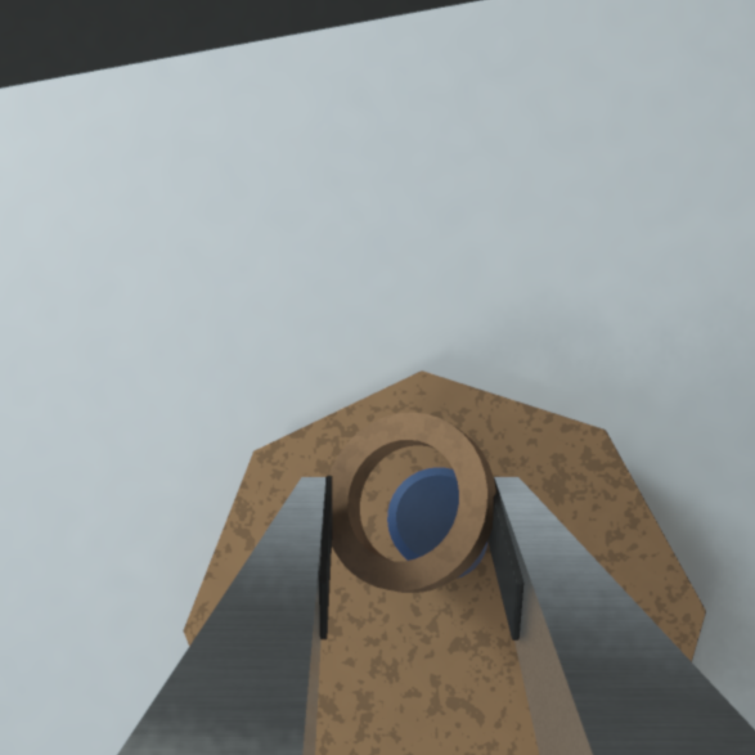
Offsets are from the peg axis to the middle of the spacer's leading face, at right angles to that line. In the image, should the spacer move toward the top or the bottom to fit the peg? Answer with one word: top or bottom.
bottom

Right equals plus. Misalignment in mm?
-4.5 mm

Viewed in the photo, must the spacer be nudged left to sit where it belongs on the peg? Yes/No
No

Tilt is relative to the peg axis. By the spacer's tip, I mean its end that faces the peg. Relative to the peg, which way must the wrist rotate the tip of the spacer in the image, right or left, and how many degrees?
Left, 20 degrees

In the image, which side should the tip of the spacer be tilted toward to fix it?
Left

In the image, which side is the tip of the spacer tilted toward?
Right
